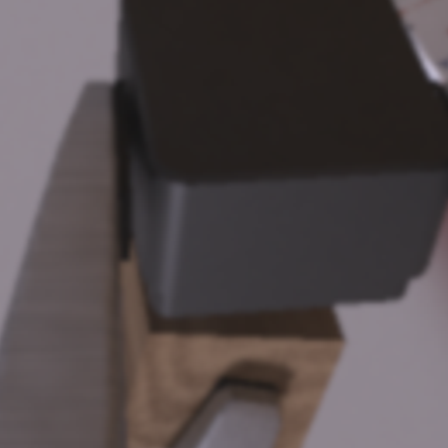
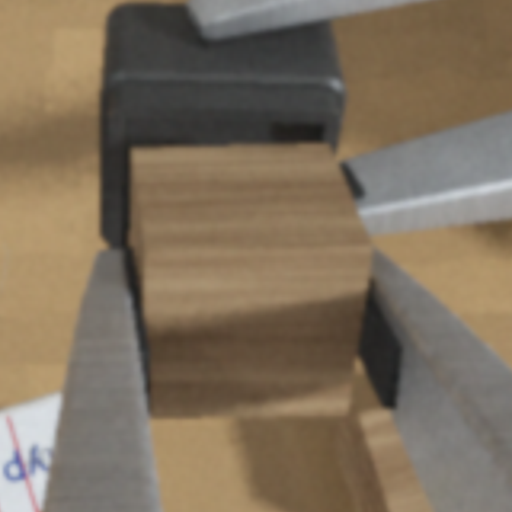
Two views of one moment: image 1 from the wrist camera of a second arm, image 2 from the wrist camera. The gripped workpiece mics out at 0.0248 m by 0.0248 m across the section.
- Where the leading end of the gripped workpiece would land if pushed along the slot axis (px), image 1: x=236, y=212

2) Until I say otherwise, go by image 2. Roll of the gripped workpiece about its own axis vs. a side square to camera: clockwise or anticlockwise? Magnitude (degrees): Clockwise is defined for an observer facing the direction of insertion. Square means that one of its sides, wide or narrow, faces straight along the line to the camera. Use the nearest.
14 degrees clockwise

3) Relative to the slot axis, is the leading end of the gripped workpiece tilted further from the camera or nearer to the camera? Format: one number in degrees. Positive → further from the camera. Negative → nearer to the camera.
+8

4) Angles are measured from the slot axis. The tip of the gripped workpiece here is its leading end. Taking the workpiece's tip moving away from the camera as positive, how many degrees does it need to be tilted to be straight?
-8°
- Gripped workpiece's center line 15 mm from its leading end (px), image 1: x=202, y=340
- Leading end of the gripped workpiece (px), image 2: x=224, y=228
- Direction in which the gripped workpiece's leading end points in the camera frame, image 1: [0.18, -0.83, -0.52]

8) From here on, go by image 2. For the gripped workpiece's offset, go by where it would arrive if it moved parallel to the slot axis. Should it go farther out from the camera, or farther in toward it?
Farther out from the camera, 2.5 mm.

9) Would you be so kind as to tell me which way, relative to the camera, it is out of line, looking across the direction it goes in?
Toward the camera
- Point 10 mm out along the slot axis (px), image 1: x=247, y=260
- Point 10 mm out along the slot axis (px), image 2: x=219, y=245
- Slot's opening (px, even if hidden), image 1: x=256, y=208
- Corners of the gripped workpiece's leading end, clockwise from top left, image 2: x=131, y=148, x=329, y=144, x=310, y=300, x=129, y=304
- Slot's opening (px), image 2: x=216, y=195
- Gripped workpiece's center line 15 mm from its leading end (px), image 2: x=242, y=298
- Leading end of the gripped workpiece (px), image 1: x=228, y=261

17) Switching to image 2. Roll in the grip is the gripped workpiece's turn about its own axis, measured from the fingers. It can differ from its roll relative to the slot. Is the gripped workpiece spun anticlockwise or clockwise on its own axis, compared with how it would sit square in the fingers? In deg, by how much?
0 degrees
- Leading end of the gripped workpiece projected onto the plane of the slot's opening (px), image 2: x=222, y=181
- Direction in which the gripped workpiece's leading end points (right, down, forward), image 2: [-0.01, -0.52, 0.85]

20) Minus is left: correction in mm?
-0.8 mm

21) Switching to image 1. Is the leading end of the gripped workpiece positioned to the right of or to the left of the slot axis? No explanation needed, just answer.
Left

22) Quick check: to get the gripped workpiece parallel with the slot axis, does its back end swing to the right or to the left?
Right

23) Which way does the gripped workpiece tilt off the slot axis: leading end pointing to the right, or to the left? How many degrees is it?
7 degrees right
